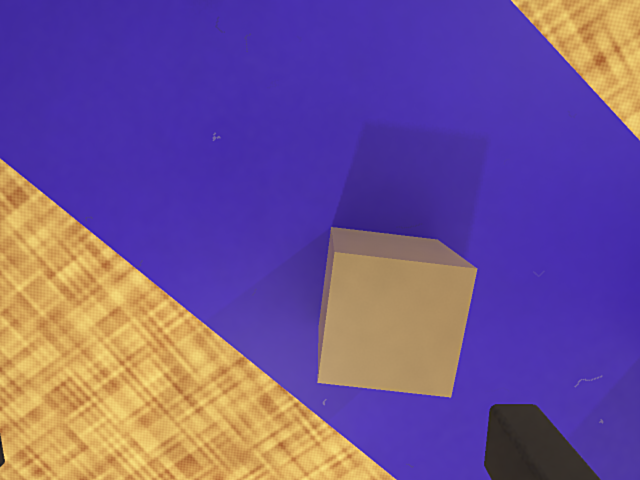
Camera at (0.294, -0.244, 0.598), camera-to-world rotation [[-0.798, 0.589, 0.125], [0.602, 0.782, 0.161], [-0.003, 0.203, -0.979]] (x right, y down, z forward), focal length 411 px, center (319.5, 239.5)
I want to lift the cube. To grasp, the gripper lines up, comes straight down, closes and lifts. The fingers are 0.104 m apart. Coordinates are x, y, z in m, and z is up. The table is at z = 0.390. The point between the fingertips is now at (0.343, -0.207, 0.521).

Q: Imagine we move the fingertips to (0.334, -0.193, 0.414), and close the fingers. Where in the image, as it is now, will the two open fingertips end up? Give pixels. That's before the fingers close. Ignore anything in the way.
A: (209, 294) and (429, 296)

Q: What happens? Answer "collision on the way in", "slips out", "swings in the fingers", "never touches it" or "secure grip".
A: collision on the way in
